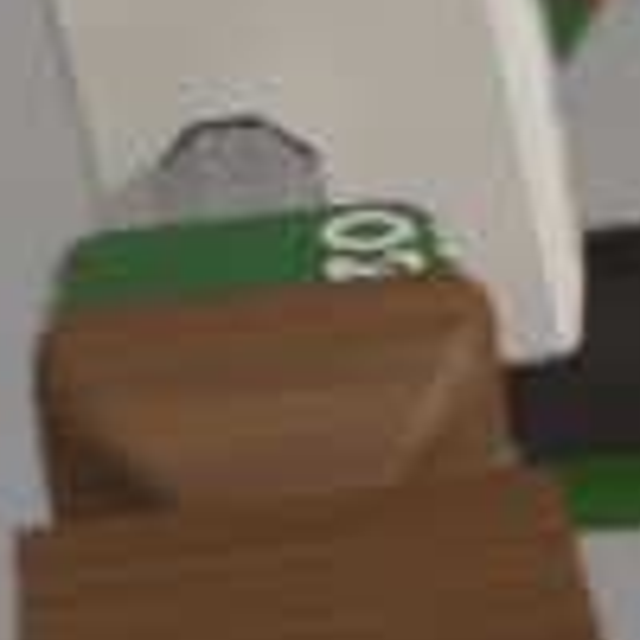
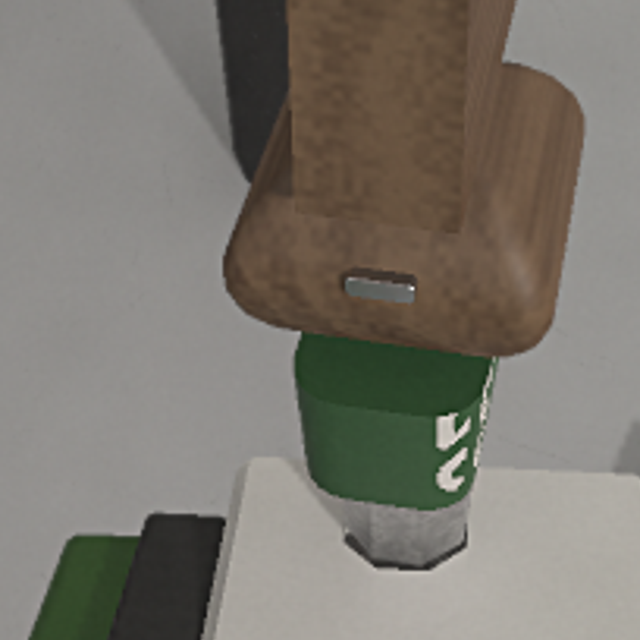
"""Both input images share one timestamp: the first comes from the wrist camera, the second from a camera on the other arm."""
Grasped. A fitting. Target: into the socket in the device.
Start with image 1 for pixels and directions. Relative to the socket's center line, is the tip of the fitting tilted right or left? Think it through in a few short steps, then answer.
Tip at (236, 199)
30 mm back along its center line: (274, 457)
If it were straight, that would be at (174, 473)
The difference has a component of 93.9 px right
At about 19.57 px/mm, that's 93.9 / 19.57 = 4.8 mm
Its back end leans asin(4.8 / 30) = 9° that way, so its tip points left
=> Left
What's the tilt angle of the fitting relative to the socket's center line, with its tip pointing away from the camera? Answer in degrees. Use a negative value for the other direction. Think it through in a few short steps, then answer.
Tip at (236, 199)
30 mm back along its center line: (274, 457)
If it were straight, that would be at (174, 473)
The difference has a component of 32.6 px towards the camera
At about 16.74 px/mm, that's 32.6 / 16.74 = 1.9 mm
Its back end leans asin(1.9 / 30) = 4° that way, so its tip points away from the camera
=> 4
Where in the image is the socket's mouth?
(240, 193)
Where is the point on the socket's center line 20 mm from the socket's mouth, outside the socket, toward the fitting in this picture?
(201, 366)
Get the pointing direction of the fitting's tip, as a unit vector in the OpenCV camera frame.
[-0.10, -0.35, 0.93]
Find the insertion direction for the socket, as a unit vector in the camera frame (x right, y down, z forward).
[0.07, -0.38, 0.92]
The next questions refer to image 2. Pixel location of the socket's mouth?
(405, 526)
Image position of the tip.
(407, 517)
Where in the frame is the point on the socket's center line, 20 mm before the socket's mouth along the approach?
(412, 320)
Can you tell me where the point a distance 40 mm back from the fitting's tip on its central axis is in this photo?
(414, 123)
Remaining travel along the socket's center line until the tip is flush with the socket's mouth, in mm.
1.0 mm
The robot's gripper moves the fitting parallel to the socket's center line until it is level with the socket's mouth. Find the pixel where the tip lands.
(407, 526)
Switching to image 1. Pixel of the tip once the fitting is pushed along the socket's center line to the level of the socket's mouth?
(238, 192)
